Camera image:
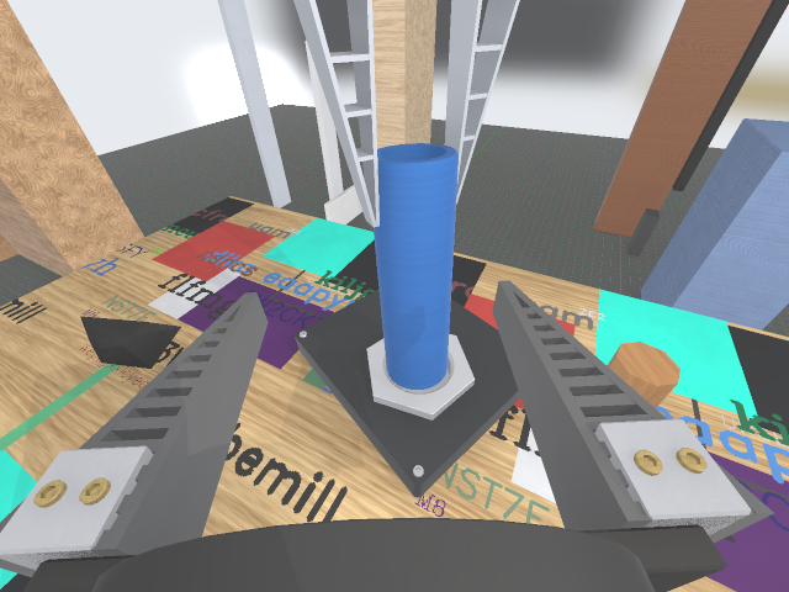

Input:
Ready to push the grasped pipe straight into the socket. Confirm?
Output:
Not yet. Tilt the grasped pipe's tail end 2.3° to the right and 5.3° nearer to the camera, pivoting on its tip. Move the grasped pipe 9.5 mm further from the camera. Then slide it straight in.
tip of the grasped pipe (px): (416, 365)
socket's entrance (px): (418, 362)
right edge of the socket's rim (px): (451, 364)
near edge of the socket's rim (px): (417, 391)
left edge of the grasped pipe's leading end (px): (386, 364)
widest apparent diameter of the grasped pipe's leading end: 60 px
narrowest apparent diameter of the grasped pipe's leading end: 45 px
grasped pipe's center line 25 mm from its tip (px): (416, 334)
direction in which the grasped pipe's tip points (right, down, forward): [0.05, 0.82, 0.57]
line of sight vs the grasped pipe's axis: 42.7°
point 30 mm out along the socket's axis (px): (419, 331)
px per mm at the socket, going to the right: 1.5
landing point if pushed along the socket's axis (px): (416, 374)
